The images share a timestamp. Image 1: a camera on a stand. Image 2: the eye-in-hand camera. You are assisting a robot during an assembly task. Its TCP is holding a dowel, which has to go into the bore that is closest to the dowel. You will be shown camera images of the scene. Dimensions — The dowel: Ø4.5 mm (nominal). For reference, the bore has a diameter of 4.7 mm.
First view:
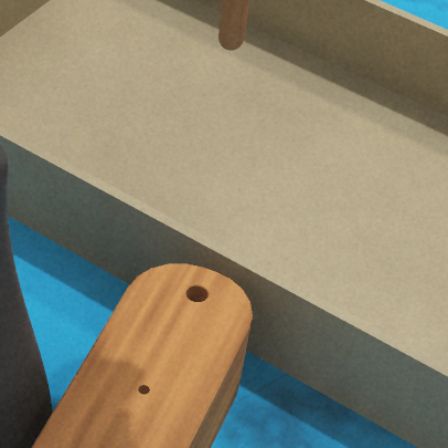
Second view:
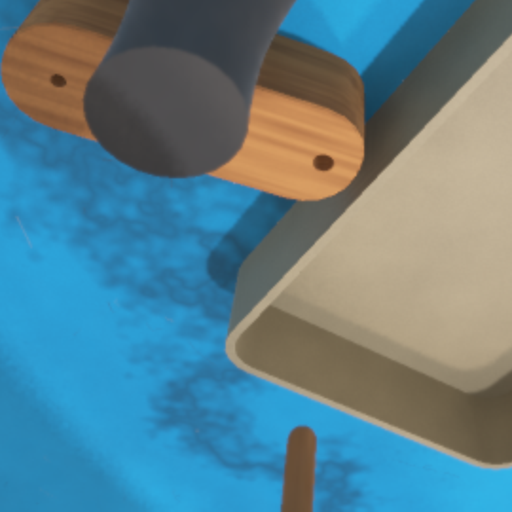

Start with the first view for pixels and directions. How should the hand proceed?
It's lined up and straight, so slide it straight in.
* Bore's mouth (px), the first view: (197, 293)
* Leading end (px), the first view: (229, 47)
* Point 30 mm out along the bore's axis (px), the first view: (211, 186)
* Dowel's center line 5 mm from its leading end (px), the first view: (233, 22)
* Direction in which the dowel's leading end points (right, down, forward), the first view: [-0.03, 0.61, 0.79]
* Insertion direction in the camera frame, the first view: [-0.03, 0.61, 0.79]
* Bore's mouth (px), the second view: (323, 163)
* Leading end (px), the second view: (302, 427)
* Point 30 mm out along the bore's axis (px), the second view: (315, 267)
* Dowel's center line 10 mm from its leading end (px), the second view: (297, 494)
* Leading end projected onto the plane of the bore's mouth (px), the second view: (323, 163)
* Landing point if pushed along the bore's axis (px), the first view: (197, 293)
